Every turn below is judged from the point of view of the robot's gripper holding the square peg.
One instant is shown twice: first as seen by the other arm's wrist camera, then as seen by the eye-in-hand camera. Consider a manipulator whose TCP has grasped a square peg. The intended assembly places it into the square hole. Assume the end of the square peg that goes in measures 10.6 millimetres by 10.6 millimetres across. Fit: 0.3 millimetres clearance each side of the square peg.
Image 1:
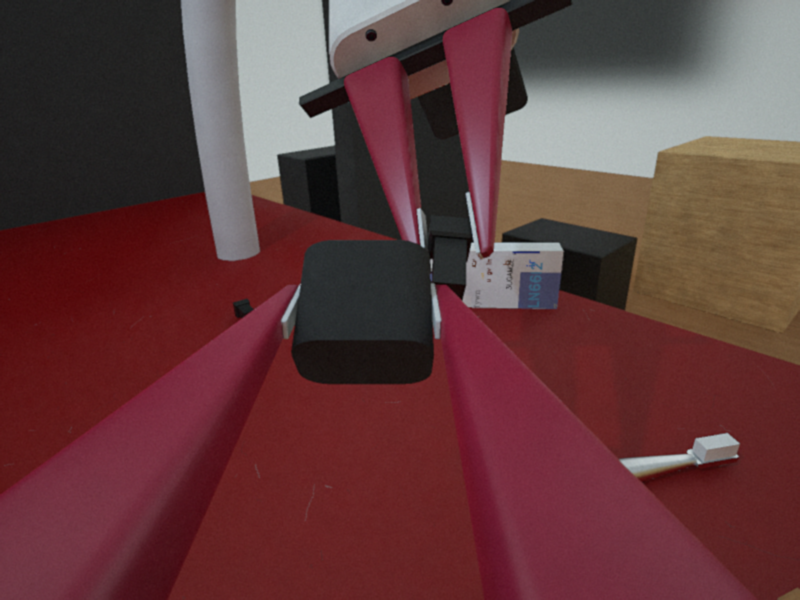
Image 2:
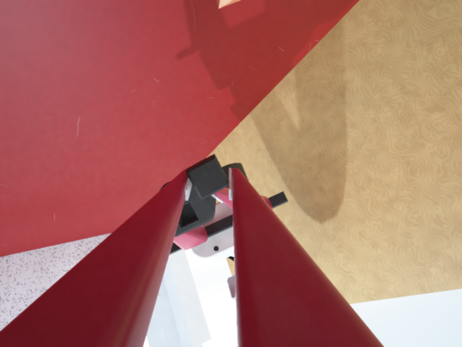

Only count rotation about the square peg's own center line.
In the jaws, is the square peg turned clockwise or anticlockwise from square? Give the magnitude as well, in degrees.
27 degrees anticlockwise
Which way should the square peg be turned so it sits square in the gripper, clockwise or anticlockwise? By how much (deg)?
27 degrees clockwise
